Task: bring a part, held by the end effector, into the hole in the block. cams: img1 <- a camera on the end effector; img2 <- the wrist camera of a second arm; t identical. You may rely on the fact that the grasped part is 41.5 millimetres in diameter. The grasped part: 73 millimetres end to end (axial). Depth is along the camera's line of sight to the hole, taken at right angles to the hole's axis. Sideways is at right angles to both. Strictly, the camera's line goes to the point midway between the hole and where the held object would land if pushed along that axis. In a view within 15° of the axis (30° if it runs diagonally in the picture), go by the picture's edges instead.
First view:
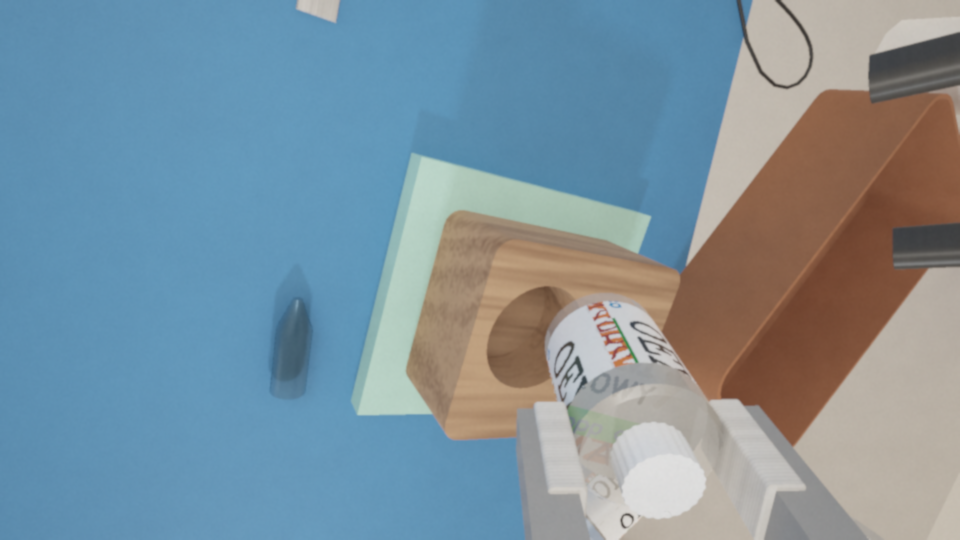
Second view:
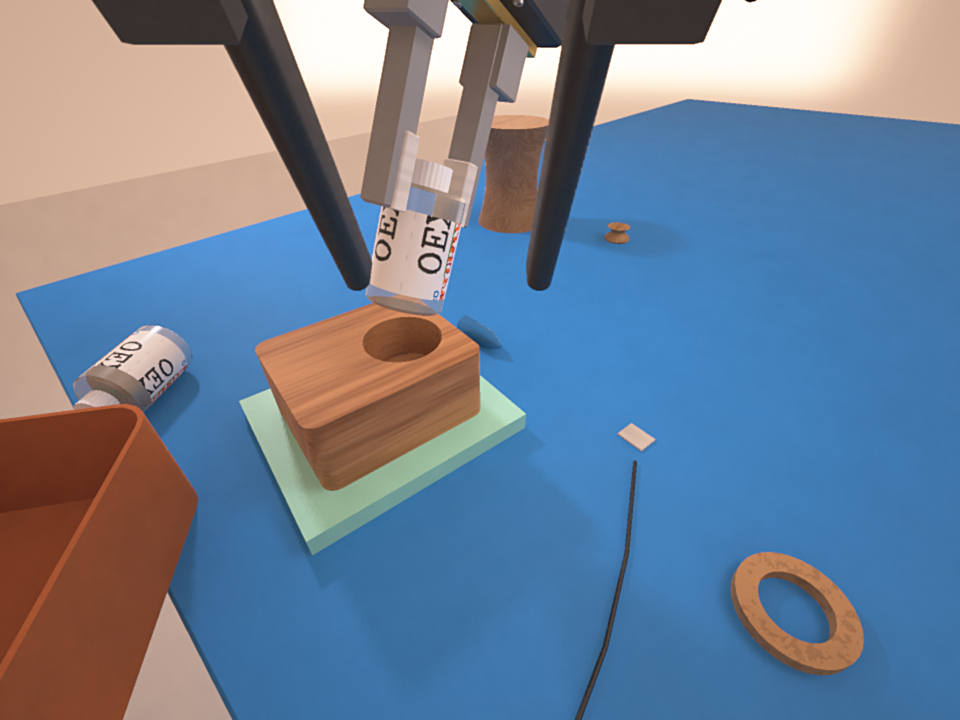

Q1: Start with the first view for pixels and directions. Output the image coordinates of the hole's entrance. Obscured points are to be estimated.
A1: (536, 338)
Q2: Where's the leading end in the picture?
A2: (598, 340)
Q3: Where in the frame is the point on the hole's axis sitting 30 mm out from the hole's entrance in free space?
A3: (578, 372)
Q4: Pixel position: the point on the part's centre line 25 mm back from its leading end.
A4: (615, 377)
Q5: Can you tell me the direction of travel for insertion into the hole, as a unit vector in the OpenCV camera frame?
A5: [-0.45, -0.33, 0.83]
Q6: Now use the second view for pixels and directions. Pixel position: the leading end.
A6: (403, 305)
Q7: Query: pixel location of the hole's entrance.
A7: (402, 337)
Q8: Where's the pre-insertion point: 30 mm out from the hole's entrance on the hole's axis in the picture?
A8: (396, 295)
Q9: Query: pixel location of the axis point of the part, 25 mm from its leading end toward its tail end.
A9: (412, 260)
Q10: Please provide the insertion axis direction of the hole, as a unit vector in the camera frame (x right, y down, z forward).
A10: [0.01, 0.79, 0.62]
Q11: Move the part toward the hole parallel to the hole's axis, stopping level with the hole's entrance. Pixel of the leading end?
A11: (409, 351)
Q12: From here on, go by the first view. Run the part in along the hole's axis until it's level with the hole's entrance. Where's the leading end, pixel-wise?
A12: (552, 308)
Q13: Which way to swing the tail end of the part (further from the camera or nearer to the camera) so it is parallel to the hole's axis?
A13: Further
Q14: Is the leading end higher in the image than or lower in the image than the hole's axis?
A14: Higher
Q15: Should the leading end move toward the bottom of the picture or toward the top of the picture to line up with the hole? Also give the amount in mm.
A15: 14.4 mm down
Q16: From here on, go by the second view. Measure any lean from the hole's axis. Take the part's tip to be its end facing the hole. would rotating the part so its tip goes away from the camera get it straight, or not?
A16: yes
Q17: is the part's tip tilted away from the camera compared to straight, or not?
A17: no
